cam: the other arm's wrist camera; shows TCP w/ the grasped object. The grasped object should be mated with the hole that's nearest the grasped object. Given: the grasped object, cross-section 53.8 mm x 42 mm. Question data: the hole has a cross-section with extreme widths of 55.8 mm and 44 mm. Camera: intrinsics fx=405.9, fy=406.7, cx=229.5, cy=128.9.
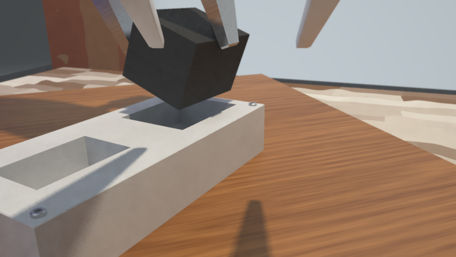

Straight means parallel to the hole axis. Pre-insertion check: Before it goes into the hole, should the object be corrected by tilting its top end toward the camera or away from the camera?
Its top end should be tilted 12° away from the camera.
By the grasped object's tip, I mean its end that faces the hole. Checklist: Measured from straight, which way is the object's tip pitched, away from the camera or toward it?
The tip is pitched 12° away from the camera.
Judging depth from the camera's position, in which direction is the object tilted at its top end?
Toward the camera's position
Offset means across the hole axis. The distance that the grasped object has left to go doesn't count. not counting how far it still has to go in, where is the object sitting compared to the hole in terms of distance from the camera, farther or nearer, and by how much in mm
farther, 6 mm
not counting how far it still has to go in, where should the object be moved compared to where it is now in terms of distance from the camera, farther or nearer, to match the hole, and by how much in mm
nearer, 6 mm
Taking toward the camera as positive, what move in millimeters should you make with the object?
6 mm
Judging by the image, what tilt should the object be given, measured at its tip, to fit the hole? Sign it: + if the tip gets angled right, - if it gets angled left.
17°
